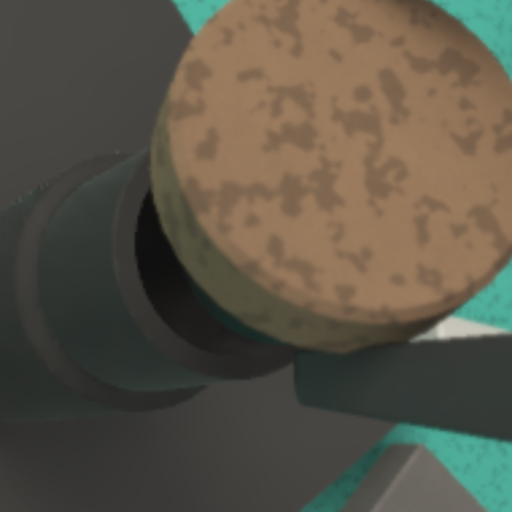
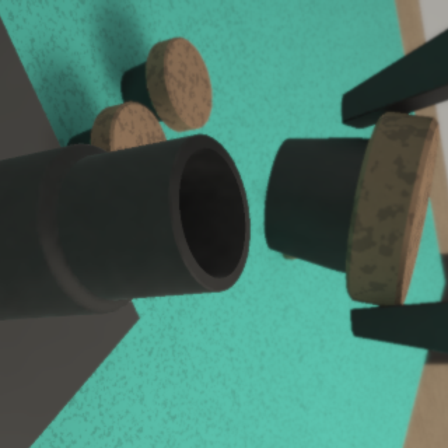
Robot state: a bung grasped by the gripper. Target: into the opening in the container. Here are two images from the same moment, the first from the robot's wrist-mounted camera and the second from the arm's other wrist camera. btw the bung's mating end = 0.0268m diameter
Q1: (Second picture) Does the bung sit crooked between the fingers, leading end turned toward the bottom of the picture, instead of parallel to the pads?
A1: No
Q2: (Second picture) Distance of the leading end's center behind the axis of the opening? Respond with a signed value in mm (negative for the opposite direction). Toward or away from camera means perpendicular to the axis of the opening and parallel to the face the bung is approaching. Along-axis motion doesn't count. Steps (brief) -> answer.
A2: The second picture: leading end at [281, 195], opening at [215, 213]
The first picture: leading end at [274, 251], opening at [233, 250]
Let g be the gap along the axis, d the offset away from the second picture's camera, and s the offset downward in the second picture
s ≈ -1.9 mm
In the second picture it looks 14.2 mm out along the axis: 0.87 g + 0.49 d = 14.2
In the first picture it looks 4.5 mm out along the axis: 0.48 g - 0.87 d + 0.07 s = 4.5
Solving: g = 14.7 mm, d = 2.8 mm
Answer: +2.8
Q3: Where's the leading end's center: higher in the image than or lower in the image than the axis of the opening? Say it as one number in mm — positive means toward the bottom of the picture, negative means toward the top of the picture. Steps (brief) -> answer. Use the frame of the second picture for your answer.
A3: Leading end at [281, 195], opening at [215, 213]
Gap along the axis ≈ 14.7 mm
Pushed straight in, it lands at [220, 204]
Its miss has a component of 9.0 px toward the top of the picture
Scale that way ≈ 4.71 px/mm
Offset = 9.0 / 4.71 = 1.9 mm
Answer: -1.9
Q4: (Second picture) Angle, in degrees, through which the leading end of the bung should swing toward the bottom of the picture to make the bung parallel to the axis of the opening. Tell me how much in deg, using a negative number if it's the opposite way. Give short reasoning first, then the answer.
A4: Leading end at [281, 195]
20 mm back along its center line: [376, 210]
If it were straight, that would be at [374, 181]
The difference has a component of 28.6 px toward the bottom of the picture
At about 5.15 px/mm, that's 28.6 / 5.15 = 5.6 mm
Its back end leans asin(5.6 / 20) = 16° that way, so its leading end points toward the top of the picture
Answer: +16
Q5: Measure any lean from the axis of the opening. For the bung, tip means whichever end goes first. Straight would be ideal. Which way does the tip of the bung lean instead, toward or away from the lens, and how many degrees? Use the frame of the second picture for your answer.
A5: Toward the lens, 8°
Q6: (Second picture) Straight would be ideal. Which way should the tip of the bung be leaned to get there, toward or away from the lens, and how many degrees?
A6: Away from the lens, 8°
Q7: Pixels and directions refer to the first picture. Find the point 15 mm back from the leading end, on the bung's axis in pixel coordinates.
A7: [315, 197]
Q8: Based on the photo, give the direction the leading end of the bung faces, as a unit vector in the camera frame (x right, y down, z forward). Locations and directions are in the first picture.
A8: [-0.18, 0.28, 0.94]
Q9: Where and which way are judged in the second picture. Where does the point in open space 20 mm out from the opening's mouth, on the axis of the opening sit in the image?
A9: [300, 202]
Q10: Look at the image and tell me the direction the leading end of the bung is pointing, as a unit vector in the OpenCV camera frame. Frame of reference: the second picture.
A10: [-0.95, -0.20, 0.25]
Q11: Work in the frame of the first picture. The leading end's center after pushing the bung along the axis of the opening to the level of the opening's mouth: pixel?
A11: [218, 269]
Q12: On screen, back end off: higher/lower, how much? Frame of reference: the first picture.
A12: Higher, 17°
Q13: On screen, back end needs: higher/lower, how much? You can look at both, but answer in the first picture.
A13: Lower, 17°
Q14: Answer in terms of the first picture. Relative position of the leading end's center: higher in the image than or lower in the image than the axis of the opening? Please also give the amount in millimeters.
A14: 1.7 mm lower
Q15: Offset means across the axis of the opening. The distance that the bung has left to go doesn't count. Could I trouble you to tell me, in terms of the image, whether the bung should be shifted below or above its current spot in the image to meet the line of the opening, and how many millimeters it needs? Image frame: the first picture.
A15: Above, 1.7 mm
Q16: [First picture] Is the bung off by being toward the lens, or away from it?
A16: Toward the lens, 2.9 mm.
